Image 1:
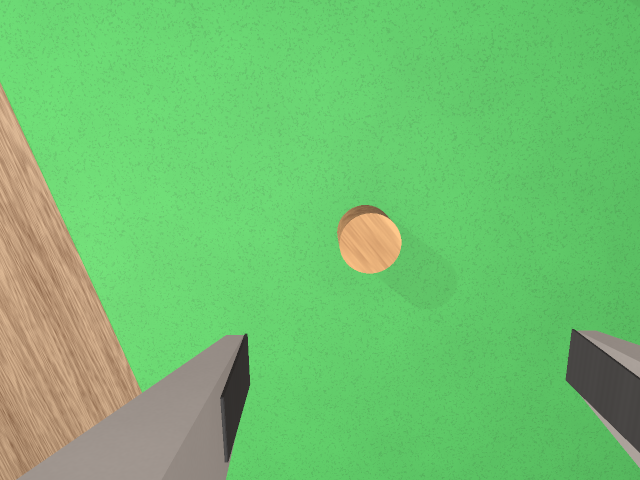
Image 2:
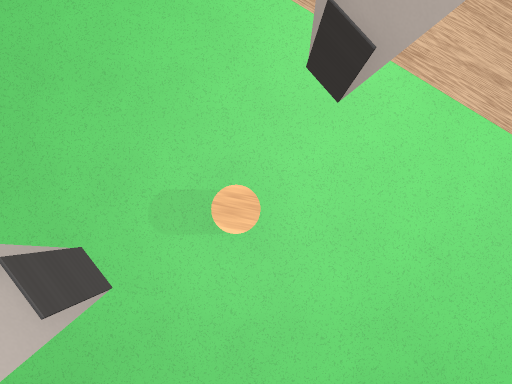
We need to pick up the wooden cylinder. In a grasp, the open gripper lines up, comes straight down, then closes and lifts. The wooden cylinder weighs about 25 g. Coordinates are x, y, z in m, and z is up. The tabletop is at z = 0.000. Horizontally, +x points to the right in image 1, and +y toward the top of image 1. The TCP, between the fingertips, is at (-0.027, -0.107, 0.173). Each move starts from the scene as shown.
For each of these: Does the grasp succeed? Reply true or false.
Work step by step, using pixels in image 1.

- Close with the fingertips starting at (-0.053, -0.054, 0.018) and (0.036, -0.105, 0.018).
Open fingertips: (322, 163) and (456, 240)
Their height above the table: 0.018 m
Way in: clear.
The fingers overlap it by 0.017 m from their tips.
They only catch its edge, so the first finger pushes it aside.
Answer: false

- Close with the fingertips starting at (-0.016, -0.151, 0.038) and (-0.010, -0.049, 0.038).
Open fingertips: (380, 317) and (395, 156)
Their height above the table: 0.038 m
Way in: clear.
Between the pads: nothing. They close 0.002 m short of it.
Answer: false

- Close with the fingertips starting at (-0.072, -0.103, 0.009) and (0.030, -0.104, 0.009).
Open fingertips: (294, 235) and (443, 236)
Their height above the table: 0.009 m
Way in: clear.
The fingers overlap it by 0.026 m from their tips.
Width at the pads: 0.037 m
Once gripped, the pads press on it head-on.
Weight: about 25 g
Center of mass: (367, 237), 0.001 m horizontally from the middle of where it's gripped
The pads can hold that.
Answer: true

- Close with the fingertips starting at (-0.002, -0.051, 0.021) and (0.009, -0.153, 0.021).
Open fingertips: (403, 159) and (413, 310)
Their height above the table: 0.021 m
Way in: clear.
The fingers overlap it by 0.015 m from their tips.
They only catch its edge, so the first finger pushes it aside.
Answer: false

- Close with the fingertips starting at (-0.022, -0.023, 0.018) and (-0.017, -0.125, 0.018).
Open fingertips: (372, 113) and (376, 270)
Their height above the table: 0.018 m
Way in: clear.
The fingers overlap it by 0.018 m from their tips.
Width at the pads: 0.038 m
Once gripped, the pads press on it head-on.
Weight: about 25 g
Center of mass: (367, 237), 0.005 m horizontally from the middle of where it's gripped
The pads can hold that.
Answer: true

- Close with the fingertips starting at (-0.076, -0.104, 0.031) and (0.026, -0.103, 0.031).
Open fingertips: (286, 244) and (447, 242)
Their height above the table: 0.031 m
Way in: clear.
The fingers overlap it by 0.004 m from their tips.
Width at the pads: 0.038 m
Once gripped, the pads press on it head-on.
Weight: about 25 g
Center of mass: (367, 237), 0.001 m horizontally from the middle of where it's gripped
The pads can hold that.
Answer: true
